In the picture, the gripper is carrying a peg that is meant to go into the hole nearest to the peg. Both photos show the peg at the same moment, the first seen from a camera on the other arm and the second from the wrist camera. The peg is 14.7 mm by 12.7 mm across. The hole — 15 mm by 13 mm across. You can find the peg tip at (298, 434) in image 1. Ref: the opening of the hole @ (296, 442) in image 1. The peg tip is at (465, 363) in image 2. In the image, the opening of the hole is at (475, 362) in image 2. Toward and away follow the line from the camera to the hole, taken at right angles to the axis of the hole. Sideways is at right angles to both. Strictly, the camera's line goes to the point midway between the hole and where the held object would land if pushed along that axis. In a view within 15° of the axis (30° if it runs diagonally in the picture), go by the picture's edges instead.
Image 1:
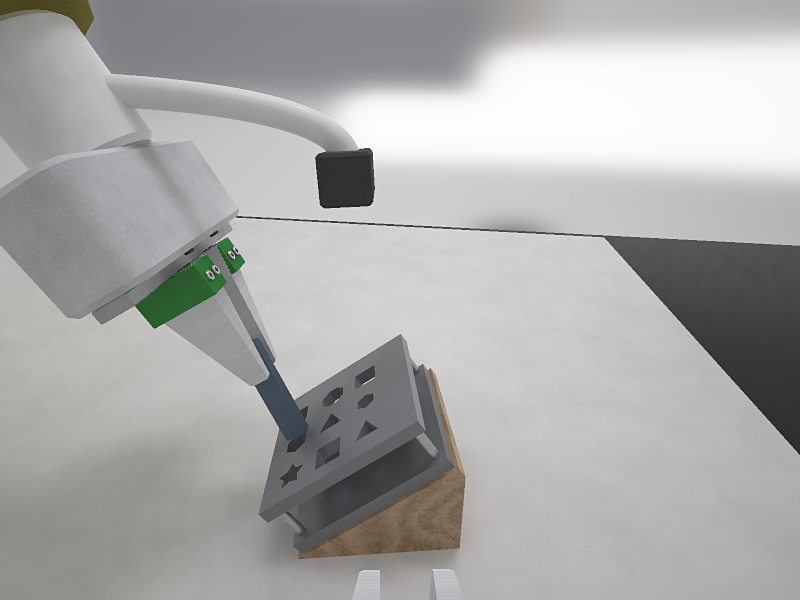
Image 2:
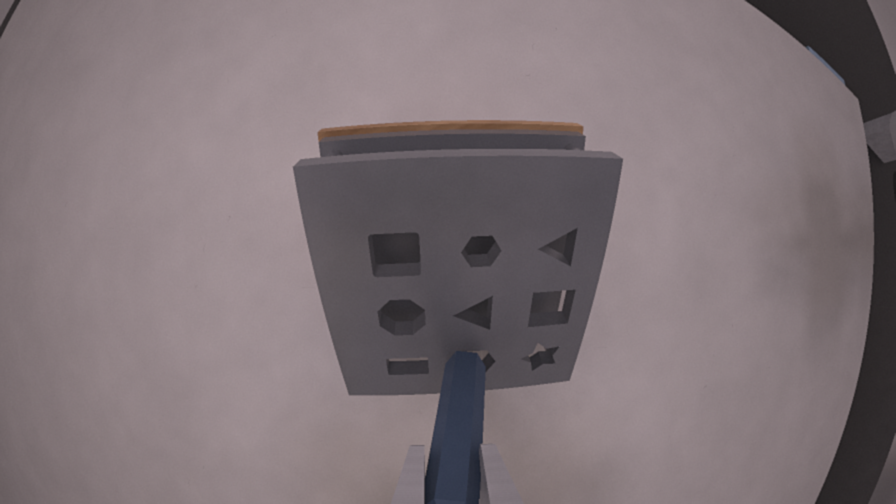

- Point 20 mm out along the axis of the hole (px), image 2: (483, 405)
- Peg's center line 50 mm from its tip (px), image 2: (452, 479)
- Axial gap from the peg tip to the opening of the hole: 2 mm
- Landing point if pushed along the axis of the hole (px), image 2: (465, 359)
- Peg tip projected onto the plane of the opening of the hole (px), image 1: (300, 436)
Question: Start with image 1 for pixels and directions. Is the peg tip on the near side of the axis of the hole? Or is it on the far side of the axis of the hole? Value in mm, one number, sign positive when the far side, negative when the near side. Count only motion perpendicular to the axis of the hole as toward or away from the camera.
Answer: 2
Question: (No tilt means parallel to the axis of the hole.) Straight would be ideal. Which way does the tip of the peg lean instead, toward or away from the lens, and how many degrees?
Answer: Toward the lens, 4°
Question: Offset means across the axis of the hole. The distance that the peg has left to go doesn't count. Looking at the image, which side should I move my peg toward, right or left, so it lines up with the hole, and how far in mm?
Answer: Left, 4 mm
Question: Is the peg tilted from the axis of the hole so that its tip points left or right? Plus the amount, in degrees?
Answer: Left, 12°
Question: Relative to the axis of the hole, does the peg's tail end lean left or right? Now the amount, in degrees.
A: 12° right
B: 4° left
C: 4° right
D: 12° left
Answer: A
